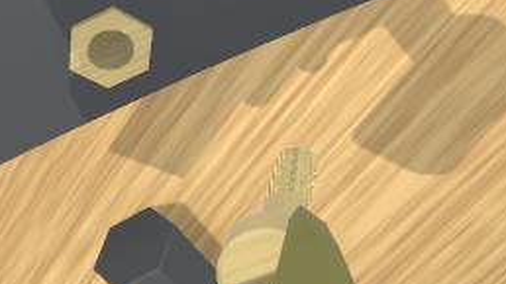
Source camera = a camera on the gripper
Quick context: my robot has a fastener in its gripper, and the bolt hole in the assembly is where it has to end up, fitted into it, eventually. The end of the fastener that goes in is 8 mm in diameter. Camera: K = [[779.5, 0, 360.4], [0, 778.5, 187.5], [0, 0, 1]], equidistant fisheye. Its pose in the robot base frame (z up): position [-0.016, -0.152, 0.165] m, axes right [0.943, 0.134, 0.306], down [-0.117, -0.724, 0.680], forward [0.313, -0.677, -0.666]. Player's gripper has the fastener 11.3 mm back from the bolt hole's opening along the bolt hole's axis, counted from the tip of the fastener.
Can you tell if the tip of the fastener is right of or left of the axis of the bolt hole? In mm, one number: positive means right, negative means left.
29.3

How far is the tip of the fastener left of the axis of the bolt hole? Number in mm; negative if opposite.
-29.3

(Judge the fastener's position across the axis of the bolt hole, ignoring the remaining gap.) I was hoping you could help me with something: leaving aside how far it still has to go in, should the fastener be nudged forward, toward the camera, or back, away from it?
forward

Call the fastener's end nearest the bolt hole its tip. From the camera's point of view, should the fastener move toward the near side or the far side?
Toward the near side.

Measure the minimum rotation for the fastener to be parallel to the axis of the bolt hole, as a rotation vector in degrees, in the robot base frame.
[23, 20, 0]

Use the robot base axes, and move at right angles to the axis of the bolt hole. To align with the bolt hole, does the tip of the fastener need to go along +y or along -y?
+y

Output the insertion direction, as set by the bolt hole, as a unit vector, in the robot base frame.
[0.00, 0.00, -1.00]

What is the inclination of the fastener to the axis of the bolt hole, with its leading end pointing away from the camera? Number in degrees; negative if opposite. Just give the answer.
27

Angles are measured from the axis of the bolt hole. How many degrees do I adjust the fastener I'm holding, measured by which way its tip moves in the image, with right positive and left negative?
-14°

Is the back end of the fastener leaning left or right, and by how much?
Left, 14°

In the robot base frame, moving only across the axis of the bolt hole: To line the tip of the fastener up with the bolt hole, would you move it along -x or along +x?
-x

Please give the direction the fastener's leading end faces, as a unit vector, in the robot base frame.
[0.34, -0.38, -0.86]
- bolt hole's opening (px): (110, 50)
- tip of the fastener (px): (297, 163)
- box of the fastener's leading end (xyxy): [278, 145, 316, 181]
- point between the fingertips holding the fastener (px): (272, 259)
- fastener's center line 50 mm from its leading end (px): (269, 276)
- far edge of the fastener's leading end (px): (299, 181)
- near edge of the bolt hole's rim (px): (104, 31)
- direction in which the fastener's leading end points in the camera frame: [0.00, -0.35, 0.94]
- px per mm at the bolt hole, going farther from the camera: 4.5
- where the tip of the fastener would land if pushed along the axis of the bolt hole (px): (284, 128)
